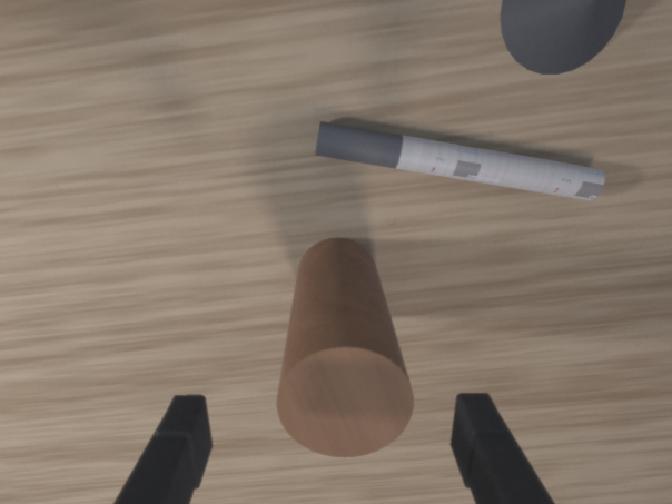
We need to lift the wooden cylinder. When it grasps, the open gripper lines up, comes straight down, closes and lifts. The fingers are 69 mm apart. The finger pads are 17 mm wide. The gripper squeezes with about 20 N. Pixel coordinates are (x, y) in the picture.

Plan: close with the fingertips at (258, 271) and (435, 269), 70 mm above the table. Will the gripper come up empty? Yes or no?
Yes
